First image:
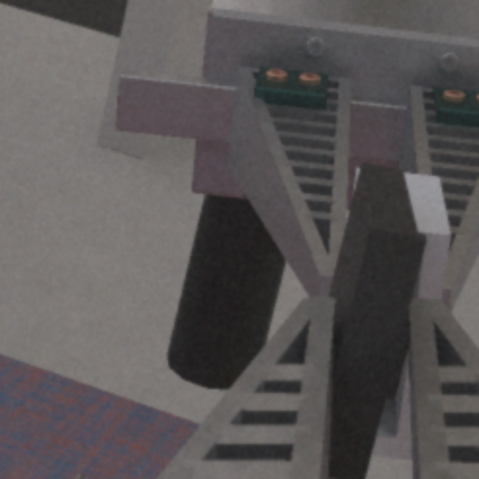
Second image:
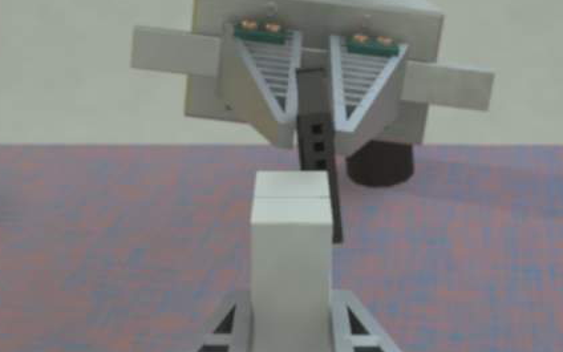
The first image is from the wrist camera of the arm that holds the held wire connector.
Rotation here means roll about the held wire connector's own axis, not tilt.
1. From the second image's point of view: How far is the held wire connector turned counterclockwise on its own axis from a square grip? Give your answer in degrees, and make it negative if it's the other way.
12.9
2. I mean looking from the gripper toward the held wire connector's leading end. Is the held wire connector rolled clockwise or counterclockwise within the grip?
Clockwise
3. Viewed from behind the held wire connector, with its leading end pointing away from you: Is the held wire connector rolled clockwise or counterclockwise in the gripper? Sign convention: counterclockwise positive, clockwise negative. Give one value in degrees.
-12.9
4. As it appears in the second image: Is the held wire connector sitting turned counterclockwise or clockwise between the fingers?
Counterclockwise
